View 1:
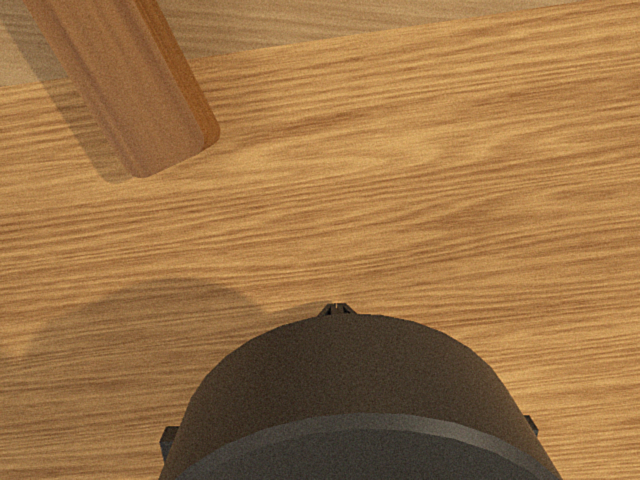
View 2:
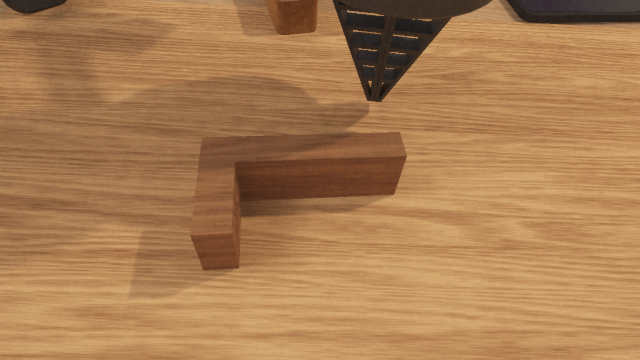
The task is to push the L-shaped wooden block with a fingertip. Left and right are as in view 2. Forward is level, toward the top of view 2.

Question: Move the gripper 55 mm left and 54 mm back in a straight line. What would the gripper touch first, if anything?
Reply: The L-shaped wooden block
